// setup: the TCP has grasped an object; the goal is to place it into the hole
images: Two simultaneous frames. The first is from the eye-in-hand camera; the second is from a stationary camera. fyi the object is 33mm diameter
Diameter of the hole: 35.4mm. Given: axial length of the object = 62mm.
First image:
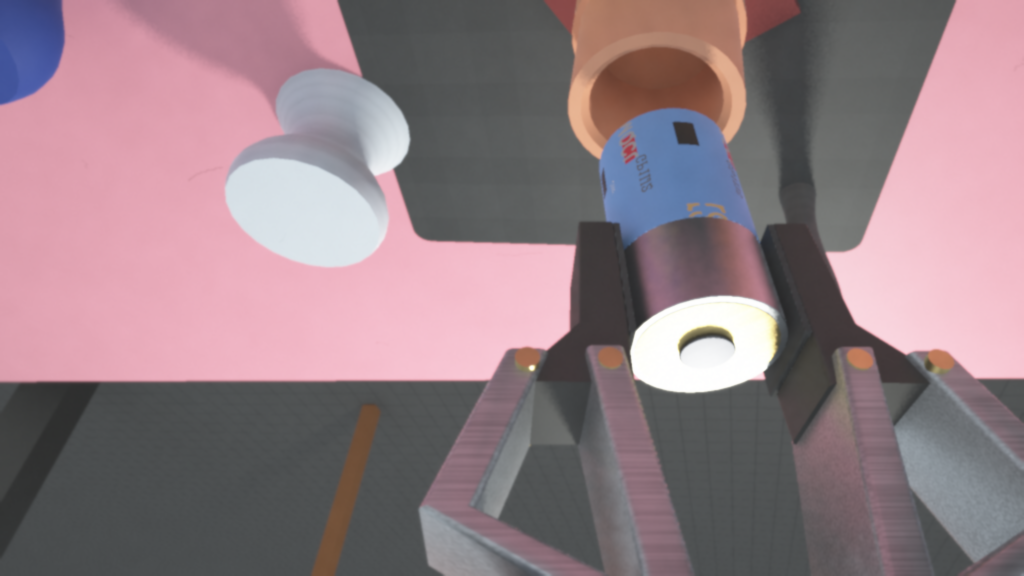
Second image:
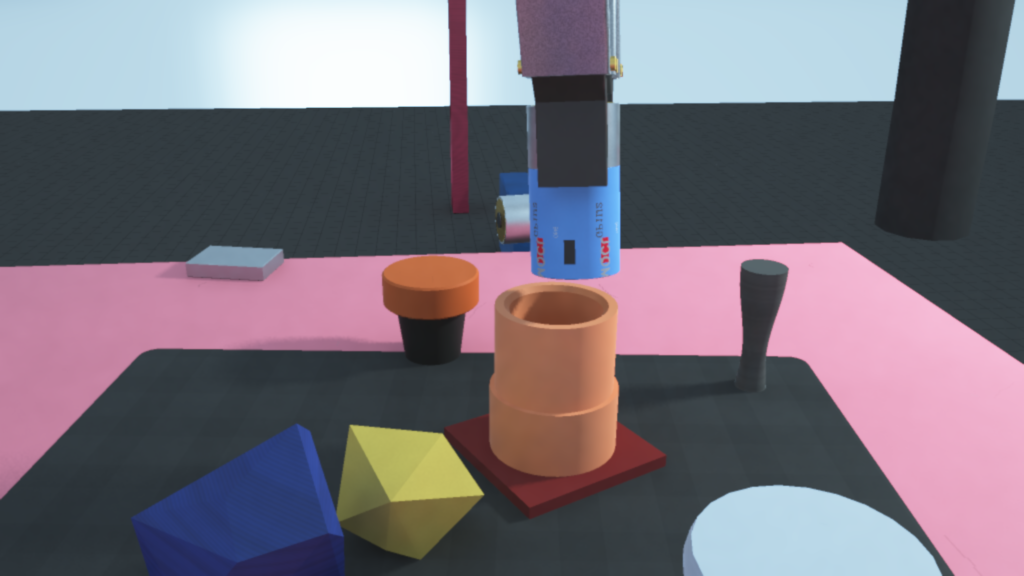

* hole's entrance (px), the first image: (654, 109)
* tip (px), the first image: (662, 160)
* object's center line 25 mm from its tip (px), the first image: (677, 227)
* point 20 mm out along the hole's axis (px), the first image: (653, 160)
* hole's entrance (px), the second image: (556, 303)
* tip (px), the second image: (575, 271)
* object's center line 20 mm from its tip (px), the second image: (574, 217)
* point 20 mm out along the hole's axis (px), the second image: (557, 253)
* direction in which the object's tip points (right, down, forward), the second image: [0.03, 0.98, 0.21]
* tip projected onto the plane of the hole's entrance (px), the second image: (574, 301)
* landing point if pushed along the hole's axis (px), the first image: (662, 130)
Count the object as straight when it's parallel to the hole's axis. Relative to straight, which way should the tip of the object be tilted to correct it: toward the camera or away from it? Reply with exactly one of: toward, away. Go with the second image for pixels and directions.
away
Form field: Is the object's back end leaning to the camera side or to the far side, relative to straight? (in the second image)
The back end leans 9° to the far side.
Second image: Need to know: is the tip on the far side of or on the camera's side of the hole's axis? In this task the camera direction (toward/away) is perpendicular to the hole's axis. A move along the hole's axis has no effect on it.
far side
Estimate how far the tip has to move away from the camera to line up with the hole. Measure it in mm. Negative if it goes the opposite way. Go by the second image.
-2.8
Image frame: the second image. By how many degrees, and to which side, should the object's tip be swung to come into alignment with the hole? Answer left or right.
3 degrees, left
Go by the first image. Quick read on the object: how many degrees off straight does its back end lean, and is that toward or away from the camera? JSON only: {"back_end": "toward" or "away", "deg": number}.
{"back_end": "toward", "deg": 2}
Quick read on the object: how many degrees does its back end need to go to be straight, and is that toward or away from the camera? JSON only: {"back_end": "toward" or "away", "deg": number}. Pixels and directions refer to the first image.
{"back_end": "away", "deg": 2}
